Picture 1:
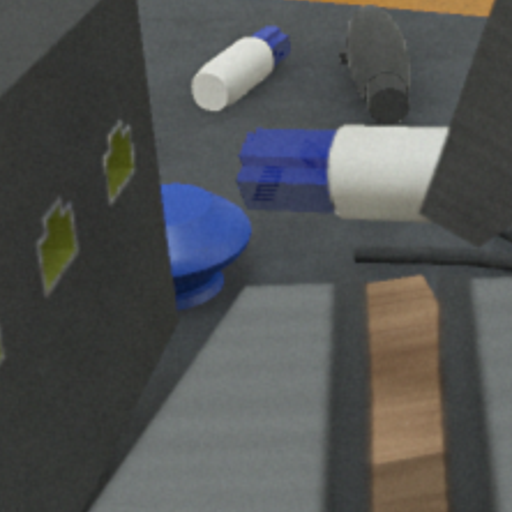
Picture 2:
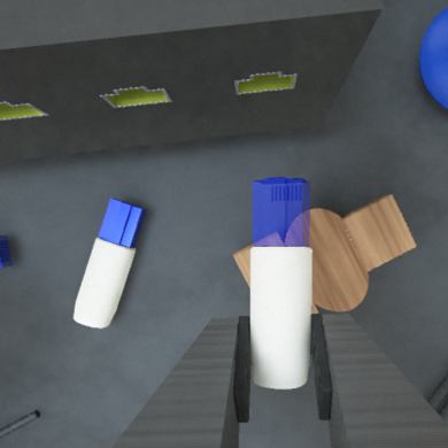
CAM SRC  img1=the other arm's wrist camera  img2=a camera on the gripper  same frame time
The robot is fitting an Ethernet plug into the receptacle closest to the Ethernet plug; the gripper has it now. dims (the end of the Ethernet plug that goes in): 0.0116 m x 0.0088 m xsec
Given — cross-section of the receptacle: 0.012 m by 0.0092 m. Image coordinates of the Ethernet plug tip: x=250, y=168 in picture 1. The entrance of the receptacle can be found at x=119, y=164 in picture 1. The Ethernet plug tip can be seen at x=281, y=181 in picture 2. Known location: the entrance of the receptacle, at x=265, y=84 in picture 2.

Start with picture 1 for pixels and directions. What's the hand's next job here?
Swing the Ethernet plug's rear end 7.2° to the far side, pivoting on its tip. Twist it 21.0° clockwise, as seen from its rear end. Shift the Ethernet plug 1.6 mm to the near side. Then guide it straight in.
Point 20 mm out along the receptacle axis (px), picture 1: x=241, y=165
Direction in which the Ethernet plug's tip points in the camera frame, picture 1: [-0.97, -0.03, 0.26]
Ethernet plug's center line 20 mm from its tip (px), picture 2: x=281, y=268
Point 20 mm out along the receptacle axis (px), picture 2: x=276, y=176
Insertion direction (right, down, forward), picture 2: [-0.12, -0.99, -0.09]
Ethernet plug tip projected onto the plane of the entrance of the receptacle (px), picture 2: x=271, y=85
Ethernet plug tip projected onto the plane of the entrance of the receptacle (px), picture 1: x=123, y=167

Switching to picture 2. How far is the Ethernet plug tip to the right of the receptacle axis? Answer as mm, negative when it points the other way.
1.2
